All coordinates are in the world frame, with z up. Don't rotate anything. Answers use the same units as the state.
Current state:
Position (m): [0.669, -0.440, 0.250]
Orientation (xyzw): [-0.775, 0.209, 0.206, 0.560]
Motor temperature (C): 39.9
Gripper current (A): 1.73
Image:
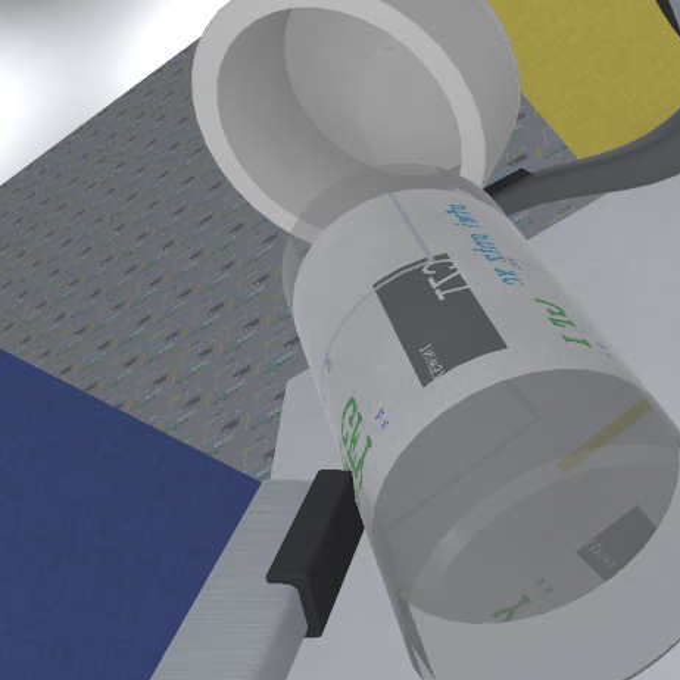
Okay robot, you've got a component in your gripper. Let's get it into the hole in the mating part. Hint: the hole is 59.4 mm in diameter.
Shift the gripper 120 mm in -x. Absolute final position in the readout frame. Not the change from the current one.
[0.549, -0.440, 0.250]
